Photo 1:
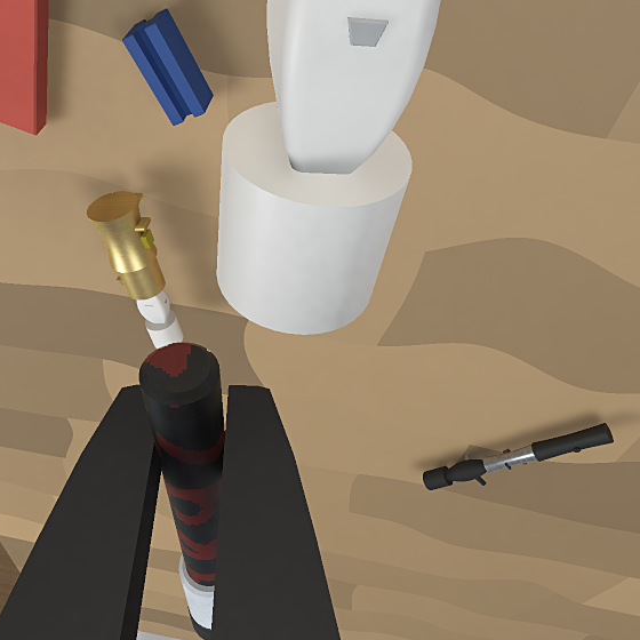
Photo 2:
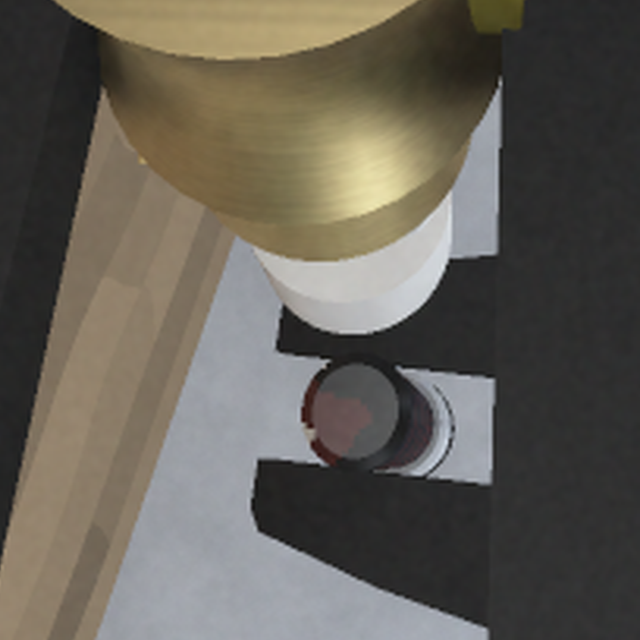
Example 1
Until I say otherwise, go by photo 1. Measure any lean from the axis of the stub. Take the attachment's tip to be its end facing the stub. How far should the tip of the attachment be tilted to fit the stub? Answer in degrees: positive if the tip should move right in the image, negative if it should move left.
+5°

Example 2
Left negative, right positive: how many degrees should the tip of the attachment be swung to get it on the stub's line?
5°

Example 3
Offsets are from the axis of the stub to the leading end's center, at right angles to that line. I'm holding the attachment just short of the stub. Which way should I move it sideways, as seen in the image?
Left.

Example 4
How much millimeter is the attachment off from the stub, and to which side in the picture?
10.6 mm to the right

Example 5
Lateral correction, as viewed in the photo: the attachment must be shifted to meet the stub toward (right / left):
Left
